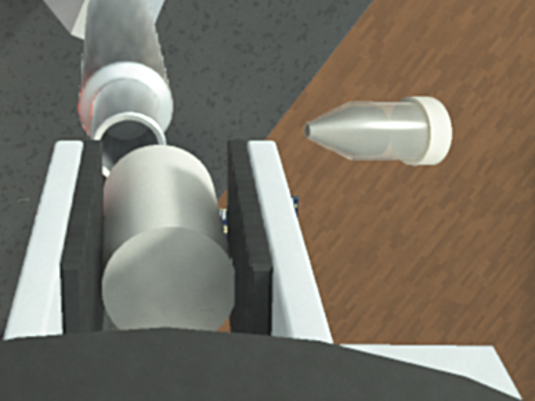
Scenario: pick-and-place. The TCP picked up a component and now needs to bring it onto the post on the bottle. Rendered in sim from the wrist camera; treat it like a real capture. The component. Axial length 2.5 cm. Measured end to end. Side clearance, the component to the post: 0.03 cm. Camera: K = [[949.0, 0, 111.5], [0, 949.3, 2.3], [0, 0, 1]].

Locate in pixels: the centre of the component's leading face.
(158, 196)
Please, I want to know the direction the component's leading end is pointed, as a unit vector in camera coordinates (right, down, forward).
[-0.01, -0.23, 0.97]
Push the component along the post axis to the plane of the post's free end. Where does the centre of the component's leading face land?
(153, 161)
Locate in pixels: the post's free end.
(128, 149)
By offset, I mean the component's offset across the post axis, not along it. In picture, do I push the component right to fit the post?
No
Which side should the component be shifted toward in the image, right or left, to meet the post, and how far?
Left, 4 mm
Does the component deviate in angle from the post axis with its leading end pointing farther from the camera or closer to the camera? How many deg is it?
2.4° closer
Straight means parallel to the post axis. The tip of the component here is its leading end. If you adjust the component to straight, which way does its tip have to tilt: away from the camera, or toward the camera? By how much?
Away from the camera, 2.4 degrees
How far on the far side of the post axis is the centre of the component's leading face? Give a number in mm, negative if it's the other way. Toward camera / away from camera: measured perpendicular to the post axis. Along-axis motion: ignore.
+2
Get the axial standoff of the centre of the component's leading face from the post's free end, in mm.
14
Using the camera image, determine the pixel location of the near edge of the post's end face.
(124, 113)
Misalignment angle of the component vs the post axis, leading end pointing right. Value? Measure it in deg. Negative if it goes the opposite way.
+0.5
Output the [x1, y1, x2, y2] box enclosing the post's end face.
[91, 113, 166, 184]
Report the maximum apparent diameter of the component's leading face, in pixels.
111
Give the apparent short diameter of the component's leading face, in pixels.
102
